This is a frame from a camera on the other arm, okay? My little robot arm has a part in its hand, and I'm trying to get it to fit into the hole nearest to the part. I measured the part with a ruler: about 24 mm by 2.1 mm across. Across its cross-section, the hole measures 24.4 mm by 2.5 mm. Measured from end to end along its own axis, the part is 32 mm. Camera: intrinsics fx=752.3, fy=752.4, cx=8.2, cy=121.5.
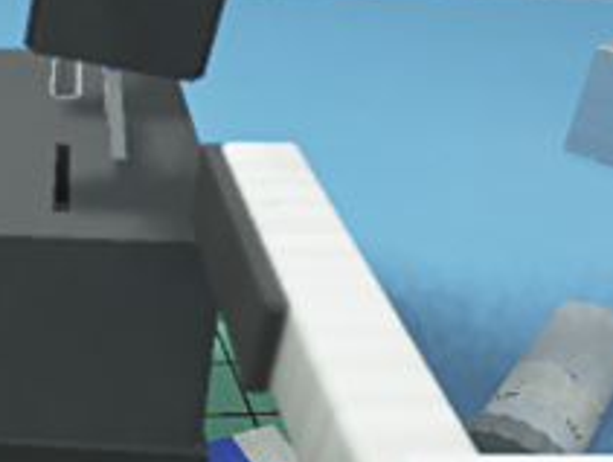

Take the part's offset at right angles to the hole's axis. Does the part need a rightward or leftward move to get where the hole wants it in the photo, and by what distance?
Leftward, 8.9 mm
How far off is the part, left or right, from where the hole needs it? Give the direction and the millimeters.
8.9 mm right
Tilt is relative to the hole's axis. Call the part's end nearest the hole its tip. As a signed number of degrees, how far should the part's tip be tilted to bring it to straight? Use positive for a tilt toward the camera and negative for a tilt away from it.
-17°
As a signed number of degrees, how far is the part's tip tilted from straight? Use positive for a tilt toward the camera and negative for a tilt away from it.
+17°
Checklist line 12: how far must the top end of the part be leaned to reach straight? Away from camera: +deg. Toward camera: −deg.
-17°
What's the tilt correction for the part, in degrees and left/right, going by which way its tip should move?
6° left
